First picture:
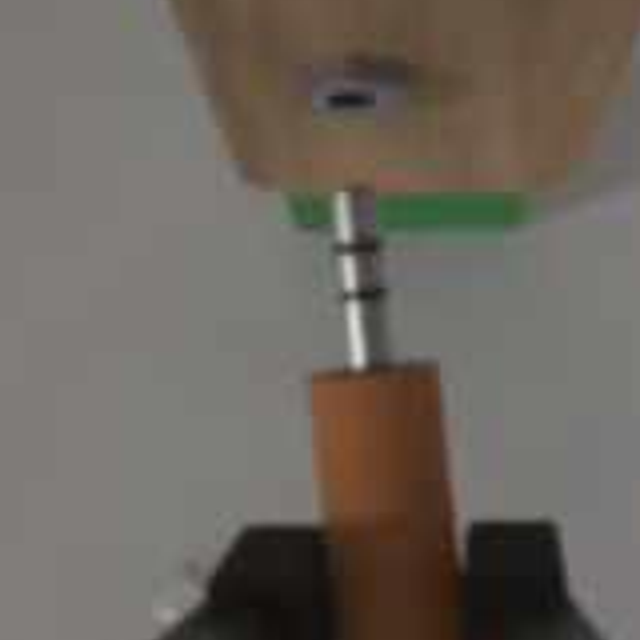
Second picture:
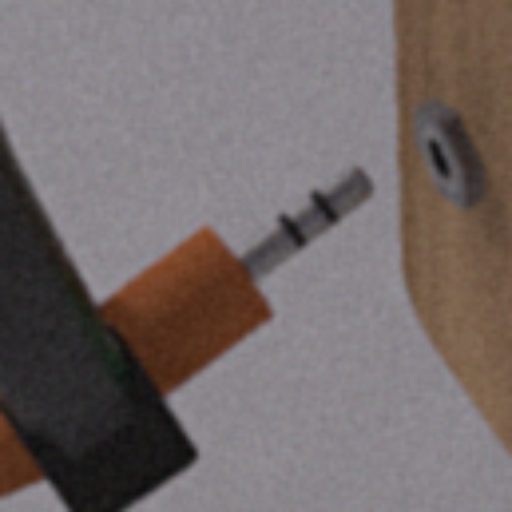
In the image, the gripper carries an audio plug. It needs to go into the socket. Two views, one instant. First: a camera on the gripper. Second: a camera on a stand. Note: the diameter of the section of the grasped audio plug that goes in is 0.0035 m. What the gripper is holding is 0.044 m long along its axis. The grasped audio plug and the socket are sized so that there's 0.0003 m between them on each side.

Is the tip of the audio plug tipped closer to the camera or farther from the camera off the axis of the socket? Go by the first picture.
Closer

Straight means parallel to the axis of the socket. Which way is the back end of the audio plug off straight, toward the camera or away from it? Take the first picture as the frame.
Away from the camera, by 14°.

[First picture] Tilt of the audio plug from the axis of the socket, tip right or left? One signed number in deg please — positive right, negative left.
-6

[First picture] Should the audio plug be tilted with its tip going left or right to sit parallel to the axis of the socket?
Right

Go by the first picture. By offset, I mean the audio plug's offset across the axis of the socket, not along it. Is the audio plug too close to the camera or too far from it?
Too close

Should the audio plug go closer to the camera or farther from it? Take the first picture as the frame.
Farther
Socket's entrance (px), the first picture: [351, 99]
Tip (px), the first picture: [351, 184]
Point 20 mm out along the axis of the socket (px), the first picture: [351, 355]
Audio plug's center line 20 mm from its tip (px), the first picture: [380, 448]
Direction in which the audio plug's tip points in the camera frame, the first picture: [-0.10, -0.98, -0.19]
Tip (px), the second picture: [365, 176]
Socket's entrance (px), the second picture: [439, 159]
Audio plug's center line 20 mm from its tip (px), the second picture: [184, 311]
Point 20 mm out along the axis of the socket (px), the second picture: [240, 247]
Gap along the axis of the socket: 7.5 mm
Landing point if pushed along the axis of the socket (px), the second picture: [440, 143]
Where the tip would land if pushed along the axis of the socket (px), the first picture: [352, 89]
